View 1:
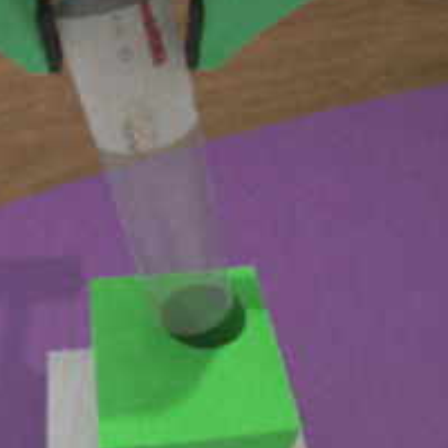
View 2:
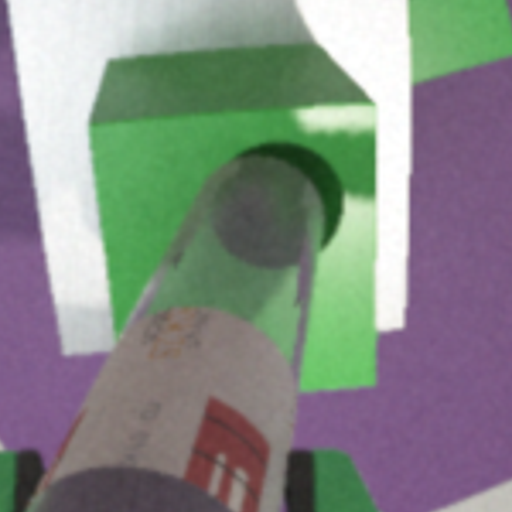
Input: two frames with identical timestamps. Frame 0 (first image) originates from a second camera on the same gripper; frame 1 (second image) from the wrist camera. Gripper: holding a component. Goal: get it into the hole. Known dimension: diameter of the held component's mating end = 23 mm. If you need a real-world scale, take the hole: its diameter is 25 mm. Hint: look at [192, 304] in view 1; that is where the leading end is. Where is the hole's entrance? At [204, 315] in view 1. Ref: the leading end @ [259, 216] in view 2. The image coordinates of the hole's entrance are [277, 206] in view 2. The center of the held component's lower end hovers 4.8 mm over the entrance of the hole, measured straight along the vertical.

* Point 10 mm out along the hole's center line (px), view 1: [206, 291]
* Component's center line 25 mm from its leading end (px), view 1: [175, 240]
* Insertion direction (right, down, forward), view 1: [0.02, 0.68, 0.73]
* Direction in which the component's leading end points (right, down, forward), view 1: [0.23, 0.67, 0.71]
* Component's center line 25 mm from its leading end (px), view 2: [240, 273]
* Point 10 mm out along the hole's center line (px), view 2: [284, 227]
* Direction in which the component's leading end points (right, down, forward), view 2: [0.20, -0.50, 0.84]
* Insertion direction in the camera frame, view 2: [-0.01, -0.51, 0.86]
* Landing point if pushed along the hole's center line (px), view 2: [256, 207]
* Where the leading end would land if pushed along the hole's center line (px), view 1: [191, 315]

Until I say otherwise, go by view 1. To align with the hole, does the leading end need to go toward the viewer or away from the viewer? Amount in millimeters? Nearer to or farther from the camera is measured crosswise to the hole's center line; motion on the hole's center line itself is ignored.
Away, 0.6 mm

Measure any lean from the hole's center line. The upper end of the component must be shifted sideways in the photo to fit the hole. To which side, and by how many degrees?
Right, 12°
